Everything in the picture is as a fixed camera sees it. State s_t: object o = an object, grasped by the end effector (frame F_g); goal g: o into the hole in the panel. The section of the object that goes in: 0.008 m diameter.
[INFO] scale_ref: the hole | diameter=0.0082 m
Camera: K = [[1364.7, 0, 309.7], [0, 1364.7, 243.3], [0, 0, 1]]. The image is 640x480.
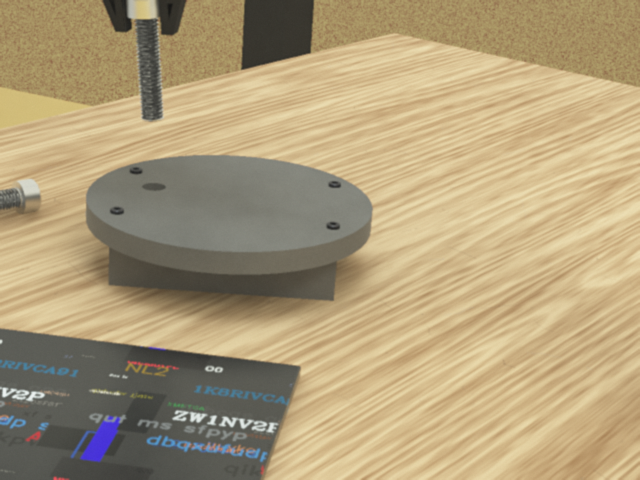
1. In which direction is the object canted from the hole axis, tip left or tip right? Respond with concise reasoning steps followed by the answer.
Tip at [152, 119]
30 mm back along its center line: [146, 30]
If it were straight, that would be at [154, 31]
The difference has a component of 7.6 px left
At about 3.06 px/mm, that's 7.6 / 3.06 = 2.5 mm
Its upper end leans asin(2.5 / 30) = 5° that way, so its tip points right
Answer: Right
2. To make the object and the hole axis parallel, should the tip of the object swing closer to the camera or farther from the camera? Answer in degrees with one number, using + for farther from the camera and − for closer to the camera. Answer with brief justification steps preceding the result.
Tip at [152, 119]
30 mm back along its center line: [146, 30]
If it were straight, that would be at [154, 31]
The difference has a component of 0.5 px farther from the camera
At about 0.68 px/mm, that's 0.5 / 0.68 = 0.7 mm
Its upper end leans asin(0.7 / 30) = 1° that way, so its tip points closer to the camera
Answer: 1
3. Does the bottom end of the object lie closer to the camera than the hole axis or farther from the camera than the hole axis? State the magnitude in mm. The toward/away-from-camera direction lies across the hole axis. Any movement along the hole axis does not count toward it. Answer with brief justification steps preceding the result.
Tip at [152, 119], hole at [154, 186]
Gap along the axis ≈ 25.1 mm
Pushed straight in, it lands at [150, 189]
Its miss has a component of 2.7 px closer to the camera
Scale that way ≈ 0.95 px/mm
Offset = 2.7 / 0.95 = 2.8 mm
Answer: 2.8 mm closer
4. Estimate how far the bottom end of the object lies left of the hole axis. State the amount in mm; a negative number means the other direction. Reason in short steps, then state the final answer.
Tip at [152, 119], hole at [154, 186]
Gap along the axis ≈ 25.1 mm
Pushed straight in, it lands at [150, 189]
Its miss has a component of 3.0 px left
Scale that way ≈ 2.92 px/mm
Offset = 3.0 / 2.92 = 1.0 mm
Answer: 1.0
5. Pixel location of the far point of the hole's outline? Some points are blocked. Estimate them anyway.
[154, 182]
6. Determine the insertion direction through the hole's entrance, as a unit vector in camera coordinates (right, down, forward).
[-0.06, 0.93, 0.36]
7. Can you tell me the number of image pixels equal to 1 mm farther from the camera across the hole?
0.9
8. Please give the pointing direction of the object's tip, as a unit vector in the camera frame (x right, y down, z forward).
[0.02, 0.94, 0.35]
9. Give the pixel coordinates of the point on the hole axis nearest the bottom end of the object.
[155, 116]
